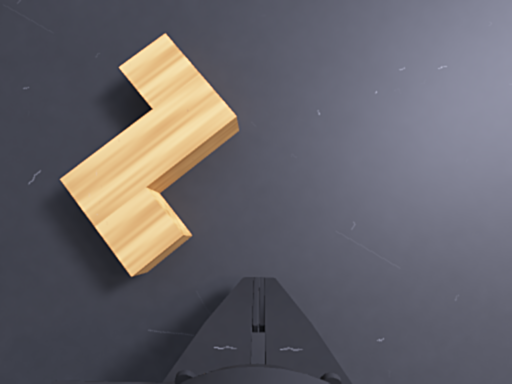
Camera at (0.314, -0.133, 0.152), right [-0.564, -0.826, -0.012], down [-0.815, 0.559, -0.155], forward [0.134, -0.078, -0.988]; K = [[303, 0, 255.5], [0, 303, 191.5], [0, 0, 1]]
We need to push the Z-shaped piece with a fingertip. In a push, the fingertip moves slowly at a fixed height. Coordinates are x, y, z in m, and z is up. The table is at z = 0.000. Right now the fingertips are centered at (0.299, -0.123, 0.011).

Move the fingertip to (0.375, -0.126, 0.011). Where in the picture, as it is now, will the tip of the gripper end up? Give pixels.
(175, 142)

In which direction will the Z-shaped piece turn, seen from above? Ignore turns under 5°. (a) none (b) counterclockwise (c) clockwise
b

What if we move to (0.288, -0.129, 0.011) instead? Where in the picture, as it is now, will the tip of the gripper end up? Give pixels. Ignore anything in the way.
(284, 293)

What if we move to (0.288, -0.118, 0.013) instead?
(263, 307)

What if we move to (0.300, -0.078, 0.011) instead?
(174, 336)

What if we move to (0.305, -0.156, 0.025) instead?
(317, 224)
